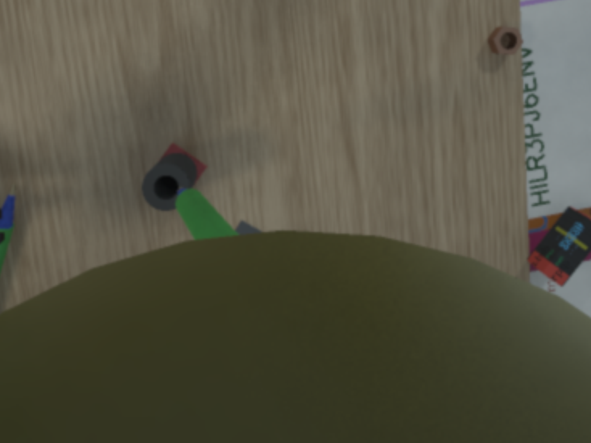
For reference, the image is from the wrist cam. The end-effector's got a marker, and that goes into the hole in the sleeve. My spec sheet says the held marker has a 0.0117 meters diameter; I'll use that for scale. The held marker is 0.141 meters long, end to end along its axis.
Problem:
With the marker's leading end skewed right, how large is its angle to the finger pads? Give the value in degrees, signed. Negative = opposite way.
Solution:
-22.1

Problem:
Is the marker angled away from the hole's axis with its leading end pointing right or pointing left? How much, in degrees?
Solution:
left, 17.2 degrees

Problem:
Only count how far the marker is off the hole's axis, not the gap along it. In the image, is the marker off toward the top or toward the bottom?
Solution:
Top

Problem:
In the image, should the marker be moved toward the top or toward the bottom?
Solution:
Bottom
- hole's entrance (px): [166, 187]
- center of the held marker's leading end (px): [179, 188]
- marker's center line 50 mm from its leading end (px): [202, 219]
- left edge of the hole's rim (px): [153, 187]
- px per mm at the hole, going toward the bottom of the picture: 1.9

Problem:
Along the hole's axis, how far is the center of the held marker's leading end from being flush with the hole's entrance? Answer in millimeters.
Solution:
Unclear at this size: about 13 to 38 mm. A closer look would help.
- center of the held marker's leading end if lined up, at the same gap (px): [157, 200]
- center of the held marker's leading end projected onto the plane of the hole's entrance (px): [186, 177]
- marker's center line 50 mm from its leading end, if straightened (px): [159, 223]
